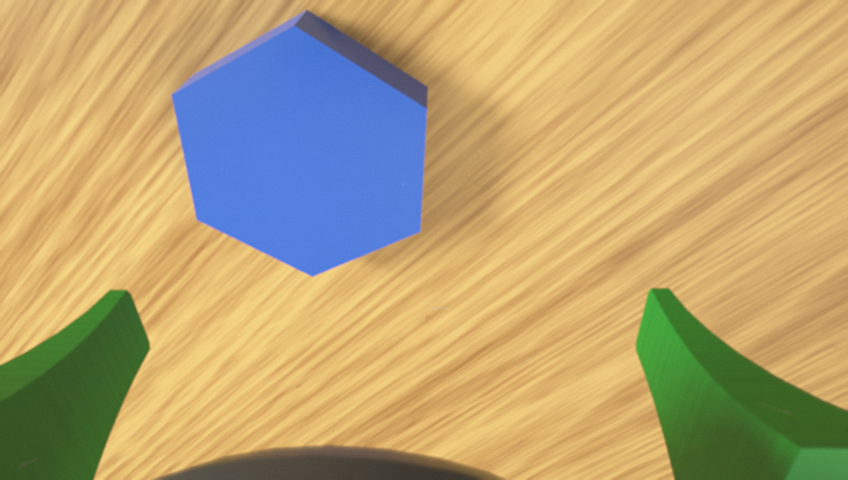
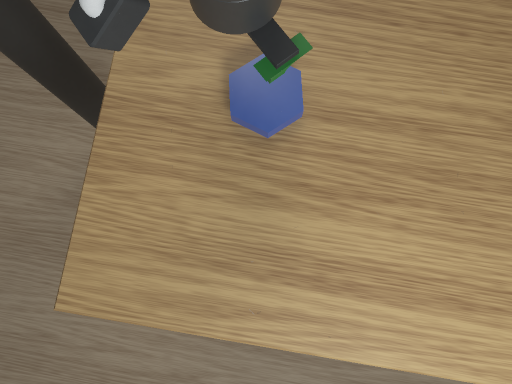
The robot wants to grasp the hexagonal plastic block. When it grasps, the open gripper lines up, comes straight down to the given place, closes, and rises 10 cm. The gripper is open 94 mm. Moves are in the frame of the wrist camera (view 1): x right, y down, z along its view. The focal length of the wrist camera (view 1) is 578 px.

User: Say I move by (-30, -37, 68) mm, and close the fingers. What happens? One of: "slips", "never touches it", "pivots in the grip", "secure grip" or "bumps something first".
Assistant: secure grip

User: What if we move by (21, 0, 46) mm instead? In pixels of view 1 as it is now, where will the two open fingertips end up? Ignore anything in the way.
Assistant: (301, 295) and (654, 294)

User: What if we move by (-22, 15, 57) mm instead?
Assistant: (160, 344) and (487, 345)
